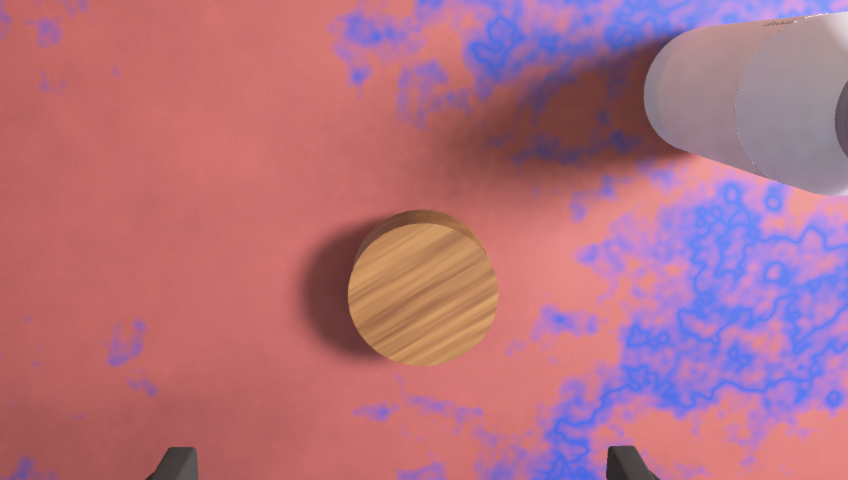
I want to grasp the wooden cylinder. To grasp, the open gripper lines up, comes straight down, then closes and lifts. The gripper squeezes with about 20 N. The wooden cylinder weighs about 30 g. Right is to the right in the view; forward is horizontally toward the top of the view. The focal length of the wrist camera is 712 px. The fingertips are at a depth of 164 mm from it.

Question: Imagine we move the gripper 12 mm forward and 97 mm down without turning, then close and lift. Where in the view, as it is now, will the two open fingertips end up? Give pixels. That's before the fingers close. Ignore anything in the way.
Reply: [272, 283] and [534, 284]

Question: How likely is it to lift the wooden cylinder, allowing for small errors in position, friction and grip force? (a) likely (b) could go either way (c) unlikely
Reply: a
